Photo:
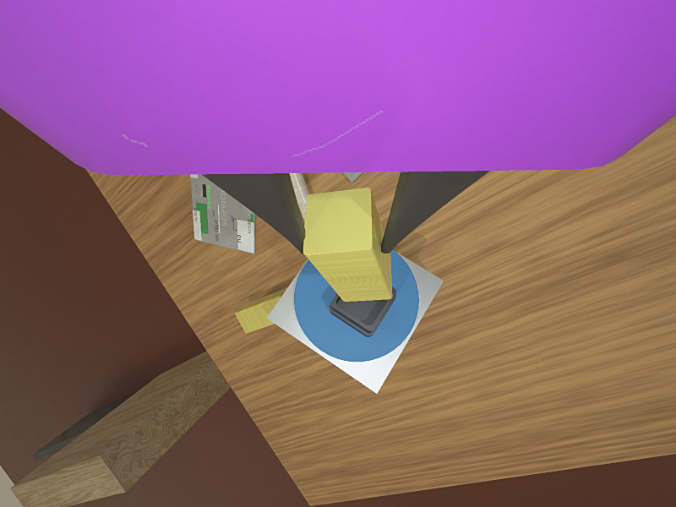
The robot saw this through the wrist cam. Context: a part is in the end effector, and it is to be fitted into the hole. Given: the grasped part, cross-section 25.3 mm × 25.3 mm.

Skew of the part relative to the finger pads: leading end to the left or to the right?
right
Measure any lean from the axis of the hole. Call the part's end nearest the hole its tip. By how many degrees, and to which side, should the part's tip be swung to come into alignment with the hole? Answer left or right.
12.5 degrees, left
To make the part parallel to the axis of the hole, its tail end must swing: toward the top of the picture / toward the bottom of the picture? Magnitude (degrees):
down, 6.6 degrees
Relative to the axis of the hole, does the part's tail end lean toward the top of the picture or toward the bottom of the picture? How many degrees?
up, 6.6 degrees
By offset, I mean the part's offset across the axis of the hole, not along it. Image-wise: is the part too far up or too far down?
Too far down
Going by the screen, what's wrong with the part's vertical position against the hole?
It's low
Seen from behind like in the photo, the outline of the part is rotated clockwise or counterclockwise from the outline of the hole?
counterclockwise
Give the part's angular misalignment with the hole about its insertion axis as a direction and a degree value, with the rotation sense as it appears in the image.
anticlockwise 33.5 deg
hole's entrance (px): (363, 297)
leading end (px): (366, 276)
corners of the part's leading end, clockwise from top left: (342, 255), (390, 252), (392, 299), (342, 301)
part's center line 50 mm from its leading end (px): (345, 235)
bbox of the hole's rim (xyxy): [333, 268, 393, 327]
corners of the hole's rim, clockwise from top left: (357, 268), (393, 291), (370, 327), (333, 303)
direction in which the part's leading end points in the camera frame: [0.24, 0.38, 0.89]
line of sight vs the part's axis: 21.5 degrees
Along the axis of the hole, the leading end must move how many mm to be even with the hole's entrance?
Hard to tell when looking along the axis: roughly 83 to 112 mm. A side view would settle it.
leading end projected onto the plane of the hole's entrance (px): (360, 303)
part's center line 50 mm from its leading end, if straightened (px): (373, 248)
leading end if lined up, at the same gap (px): (371, 268)
